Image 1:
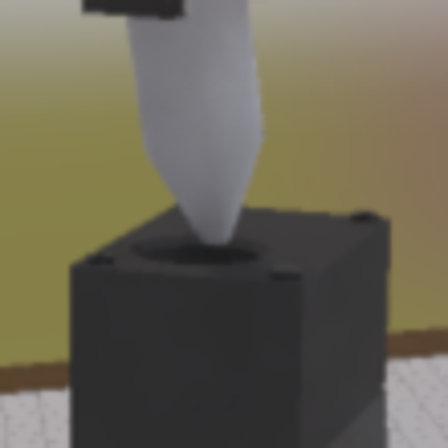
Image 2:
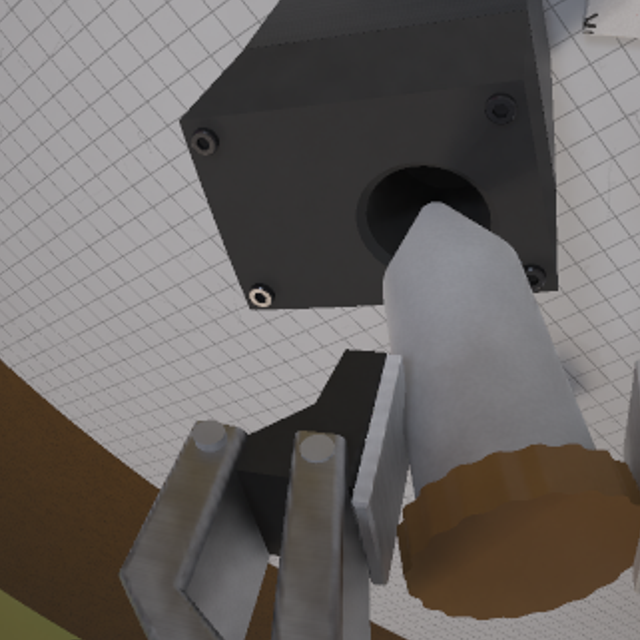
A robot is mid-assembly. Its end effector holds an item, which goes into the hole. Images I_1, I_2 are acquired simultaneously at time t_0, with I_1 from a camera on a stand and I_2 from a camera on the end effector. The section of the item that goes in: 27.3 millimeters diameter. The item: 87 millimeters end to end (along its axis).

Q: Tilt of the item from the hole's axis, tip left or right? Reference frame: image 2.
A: left
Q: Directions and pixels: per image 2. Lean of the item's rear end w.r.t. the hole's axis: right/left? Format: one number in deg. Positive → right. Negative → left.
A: 15
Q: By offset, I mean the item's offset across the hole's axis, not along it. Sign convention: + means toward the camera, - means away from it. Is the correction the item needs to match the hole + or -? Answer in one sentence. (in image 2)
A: The correction is -.
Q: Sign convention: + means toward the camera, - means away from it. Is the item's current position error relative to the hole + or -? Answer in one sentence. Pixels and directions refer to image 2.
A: The error is +.
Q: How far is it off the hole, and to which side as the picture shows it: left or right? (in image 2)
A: 1.3 mm to the right
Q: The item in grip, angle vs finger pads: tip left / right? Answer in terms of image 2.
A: left
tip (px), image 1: (216, 238)
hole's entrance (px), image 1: (200, 249)
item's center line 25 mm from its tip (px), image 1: (203, 138)
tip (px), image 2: (435, 215)
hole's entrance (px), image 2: (426, 224)
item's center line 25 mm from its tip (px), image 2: (453, 286)
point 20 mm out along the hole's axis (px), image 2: (414, 279)
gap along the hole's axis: 0.0037 m
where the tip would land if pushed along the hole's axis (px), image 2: (437, 205)
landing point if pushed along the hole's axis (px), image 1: (216, 254)
